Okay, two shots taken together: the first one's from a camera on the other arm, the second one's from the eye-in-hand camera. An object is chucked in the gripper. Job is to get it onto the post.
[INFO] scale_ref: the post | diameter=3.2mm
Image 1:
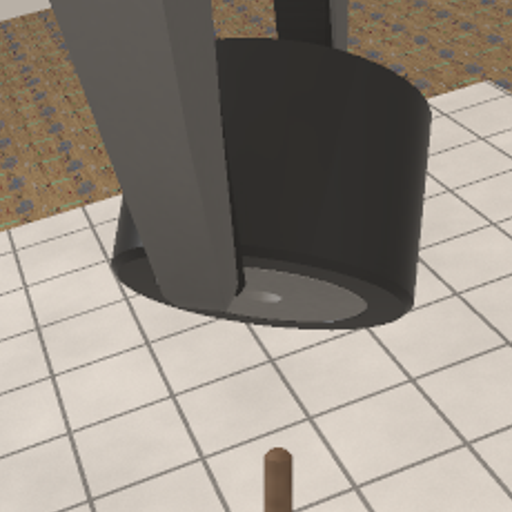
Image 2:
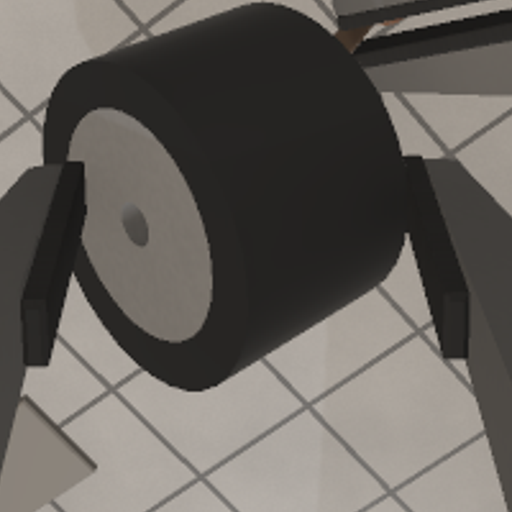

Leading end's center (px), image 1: (261, 296)
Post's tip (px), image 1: (278, 450)
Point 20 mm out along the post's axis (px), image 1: (279, 272)
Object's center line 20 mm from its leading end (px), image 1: (284, 118)
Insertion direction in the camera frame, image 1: [-0.01, 0.98, 0.20]
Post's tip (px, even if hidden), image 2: (319, 70)
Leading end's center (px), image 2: (298, 146)
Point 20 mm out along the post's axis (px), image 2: (258, 142)
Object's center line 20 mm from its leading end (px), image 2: (144, 219)
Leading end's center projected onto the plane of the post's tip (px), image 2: (349, 80)
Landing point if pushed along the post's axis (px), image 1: (260, 461)
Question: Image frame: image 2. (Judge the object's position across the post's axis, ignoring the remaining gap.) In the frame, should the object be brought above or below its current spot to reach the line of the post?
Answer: Above
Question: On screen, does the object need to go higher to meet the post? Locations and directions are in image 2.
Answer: Yes
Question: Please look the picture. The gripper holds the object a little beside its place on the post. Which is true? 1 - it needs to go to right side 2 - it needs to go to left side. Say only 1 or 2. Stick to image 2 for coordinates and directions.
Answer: 2
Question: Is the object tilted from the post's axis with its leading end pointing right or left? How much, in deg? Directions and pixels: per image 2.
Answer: Right, 26 degrees
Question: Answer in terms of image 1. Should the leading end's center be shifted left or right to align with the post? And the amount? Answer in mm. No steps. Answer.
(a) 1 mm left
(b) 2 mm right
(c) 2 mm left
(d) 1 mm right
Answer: b
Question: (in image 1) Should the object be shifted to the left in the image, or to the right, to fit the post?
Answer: It should be shifted to the right.
